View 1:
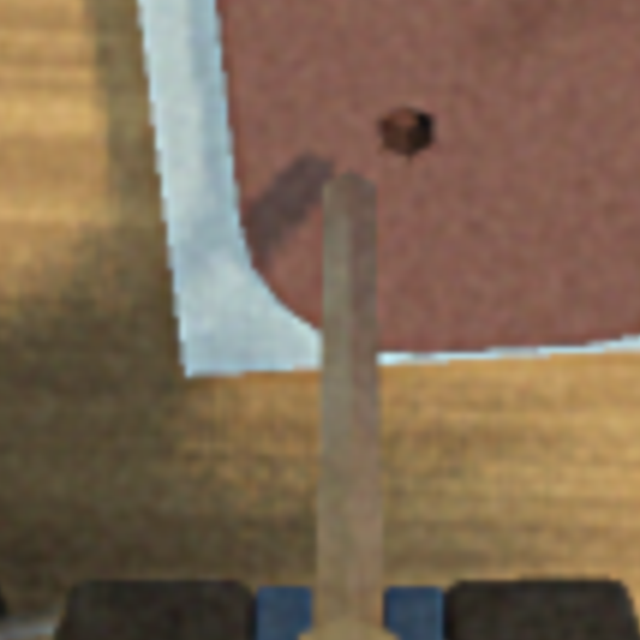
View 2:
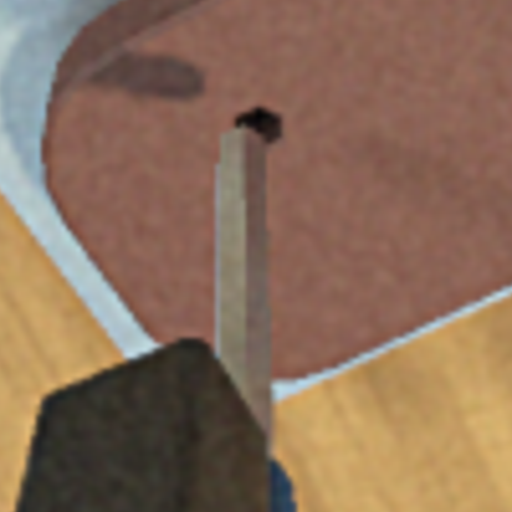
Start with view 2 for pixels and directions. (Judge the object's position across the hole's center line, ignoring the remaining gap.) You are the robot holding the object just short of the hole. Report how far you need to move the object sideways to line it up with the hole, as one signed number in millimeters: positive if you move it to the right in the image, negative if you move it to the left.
+1.2 mm
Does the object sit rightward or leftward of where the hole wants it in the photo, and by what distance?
Leftward, 1.2 mm
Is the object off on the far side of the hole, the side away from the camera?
No
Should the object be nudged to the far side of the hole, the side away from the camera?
Yes
